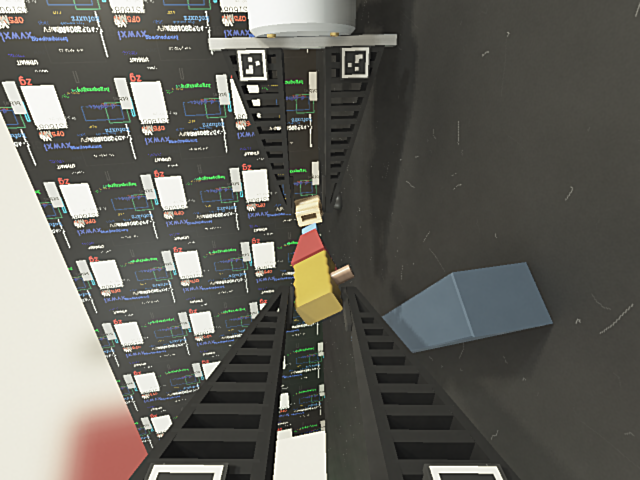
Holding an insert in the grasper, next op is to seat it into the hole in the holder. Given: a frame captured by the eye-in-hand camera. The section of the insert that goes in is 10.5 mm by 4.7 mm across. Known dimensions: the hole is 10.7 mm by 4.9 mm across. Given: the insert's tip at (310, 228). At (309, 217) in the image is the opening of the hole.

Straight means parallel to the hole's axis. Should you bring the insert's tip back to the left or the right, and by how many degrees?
The right, 2°
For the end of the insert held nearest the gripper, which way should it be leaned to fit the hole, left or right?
left
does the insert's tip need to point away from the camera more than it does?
yes
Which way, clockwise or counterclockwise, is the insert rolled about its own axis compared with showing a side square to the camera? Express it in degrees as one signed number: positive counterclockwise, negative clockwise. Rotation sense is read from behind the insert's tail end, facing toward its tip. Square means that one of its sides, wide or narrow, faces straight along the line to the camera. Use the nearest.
+23
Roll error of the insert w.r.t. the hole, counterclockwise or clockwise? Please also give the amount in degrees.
16° counterclockwise
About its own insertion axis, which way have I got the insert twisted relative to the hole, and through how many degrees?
Counterclockwise, through 16 degrees.
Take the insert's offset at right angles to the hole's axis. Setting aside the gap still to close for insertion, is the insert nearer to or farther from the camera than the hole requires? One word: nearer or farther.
farther
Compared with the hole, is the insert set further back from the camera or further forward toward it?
Further back
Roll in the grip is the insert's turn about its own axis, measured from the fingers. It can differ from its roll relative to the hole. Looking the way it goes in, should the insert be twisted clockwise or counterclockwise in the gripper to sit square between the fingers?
It should be twisted clockwise in the gripper.
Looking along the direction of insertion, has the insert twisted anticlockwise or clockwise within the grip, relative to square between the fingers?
anticlockwise
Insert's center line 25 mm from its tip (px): (312, 247)
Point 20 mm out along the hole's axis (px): (309, 229)
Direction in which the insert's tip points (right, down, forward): [-0.06, -0.47, 0.88]
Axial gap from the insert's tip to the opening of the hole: 12.9 mm
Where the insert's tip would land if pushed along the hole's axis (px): (310, 220)
